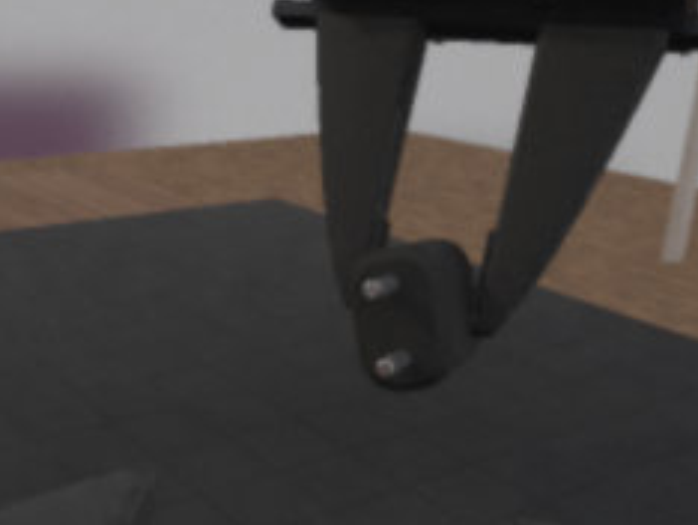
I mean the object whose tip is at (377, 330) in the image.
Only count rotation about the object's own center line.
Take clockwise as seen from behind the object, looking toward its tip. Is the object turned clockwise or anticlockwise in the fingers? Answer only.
Clockwise
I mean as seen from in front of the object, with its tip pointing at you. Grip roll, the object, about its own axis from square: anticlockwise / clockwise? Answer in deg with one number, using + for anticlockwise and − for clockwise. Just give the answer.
18
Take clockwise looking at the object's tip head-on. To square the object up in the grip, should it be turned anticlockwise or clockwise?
Clockwise
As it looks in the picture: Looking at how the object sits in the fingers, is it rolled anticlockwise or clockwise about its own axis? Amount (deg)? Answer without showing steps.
18 degrees anticlockwise
